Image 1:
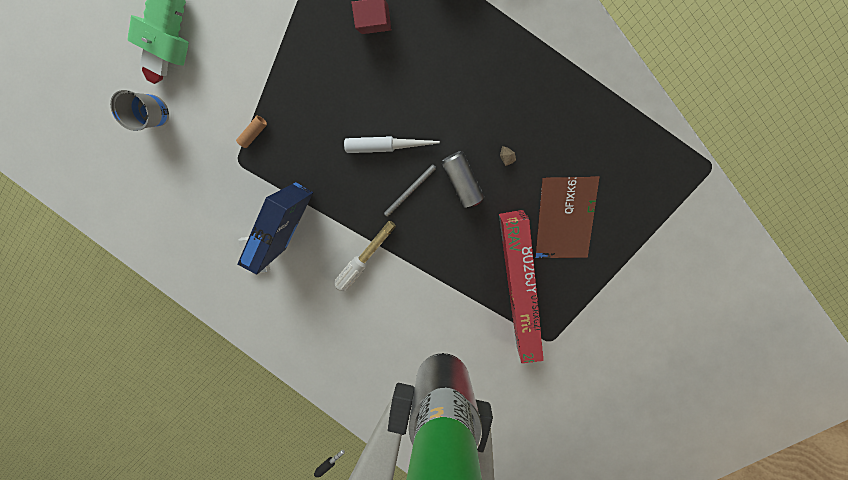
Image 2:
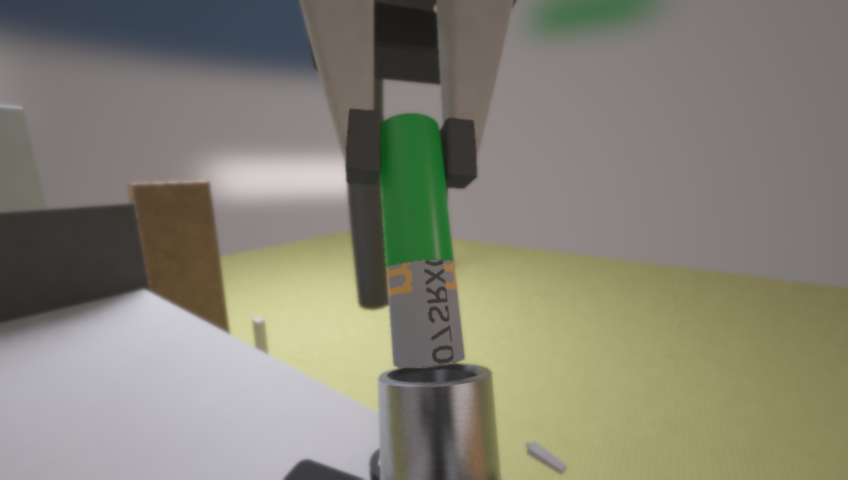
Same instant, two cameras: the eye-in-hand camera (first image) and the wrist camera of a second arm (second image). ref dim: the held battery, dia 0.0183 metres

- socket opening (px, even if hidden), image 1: (445, 429)
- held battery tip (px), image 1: (445, 413)
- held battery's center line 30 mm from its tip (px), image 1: (444, 460)
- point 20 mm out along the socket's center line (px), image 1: (446, 463)
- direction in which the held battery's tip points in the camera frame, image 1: [0.07, 0.07, 1.00]
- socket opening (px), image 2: (434, 372)
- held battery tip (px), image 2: (429, 362)
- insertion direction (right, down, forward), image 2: [0.05, 0.98, -0.18]
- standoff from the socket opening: 1.2 mm
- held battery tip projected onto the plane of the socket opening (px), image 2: (429, 367)
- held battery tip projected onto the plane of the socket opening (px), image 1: (445, 412)
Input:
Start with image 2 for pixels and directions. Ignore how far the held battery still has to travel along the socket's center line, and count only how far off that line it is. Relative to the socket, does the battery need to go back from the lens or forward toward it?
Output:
Forward toward the lens, 6.1 mm.
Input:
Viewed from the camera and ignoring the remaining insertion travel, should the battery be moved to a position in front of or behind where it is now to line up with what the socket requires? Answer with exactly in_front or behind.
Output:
in_front
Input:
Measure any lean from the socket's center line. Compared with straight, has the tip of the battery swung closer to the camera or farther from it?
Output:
closer
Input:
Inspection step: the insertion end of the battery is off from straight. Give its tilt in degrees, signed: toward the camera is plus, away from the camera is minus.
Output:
2°
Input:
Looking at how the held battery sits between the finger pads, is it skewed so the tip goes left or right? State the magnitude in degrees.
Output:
right, 3°
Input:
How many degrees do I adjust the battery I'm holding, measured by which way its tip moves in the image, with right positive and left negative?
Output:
-2°
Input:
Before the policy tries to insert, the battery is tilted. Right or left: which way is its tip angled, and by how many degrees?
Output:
Right, 2 degrees
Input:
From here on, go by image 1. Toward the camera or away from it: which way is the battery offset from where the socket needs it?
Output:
Toward
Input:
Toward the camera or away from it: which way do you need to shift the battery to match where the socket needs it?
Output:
Away
